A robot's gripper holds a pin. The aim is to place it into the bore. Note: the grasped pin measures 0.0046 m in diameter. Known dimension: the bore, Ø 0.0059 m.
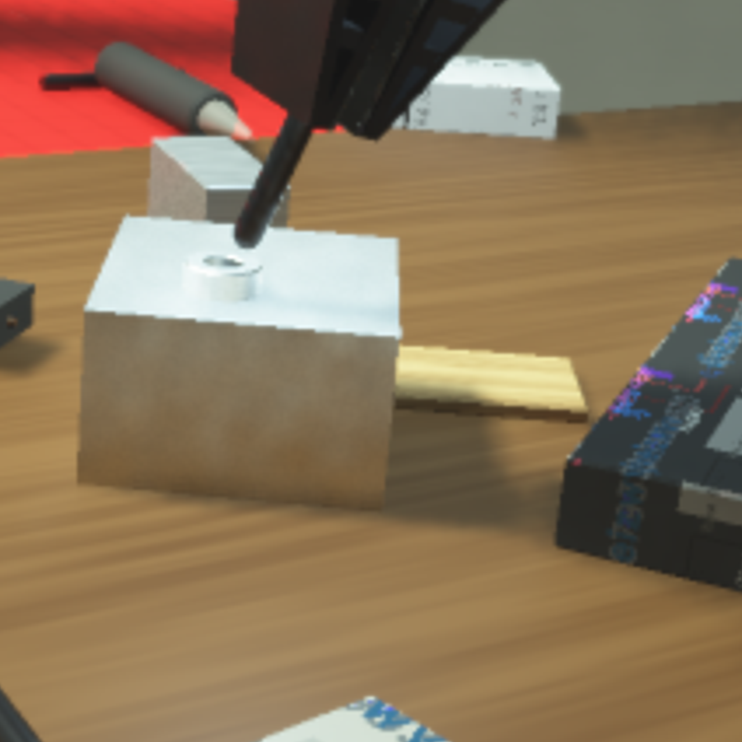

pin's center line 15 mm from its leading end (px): [283, 157]

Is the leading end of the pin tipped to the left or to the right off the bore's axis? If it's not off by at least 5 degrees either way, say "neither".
left
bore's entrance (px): [223, 261]

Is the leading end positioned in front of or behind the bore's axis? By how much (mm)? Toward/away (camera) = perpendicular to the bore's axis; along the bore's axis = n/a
3.4 mm in front
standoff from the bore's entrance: 3.4 mm
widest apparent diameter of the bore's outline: 39 px
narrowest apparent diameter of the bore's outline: 12 px
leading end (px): [241, 247]
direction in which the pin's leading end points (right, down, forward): [-0.41, 0.85, 0.32]
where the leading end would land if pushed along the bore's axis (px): [239, 269]
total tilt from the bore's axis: 20 degrees
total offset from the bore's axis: 4.2 mm
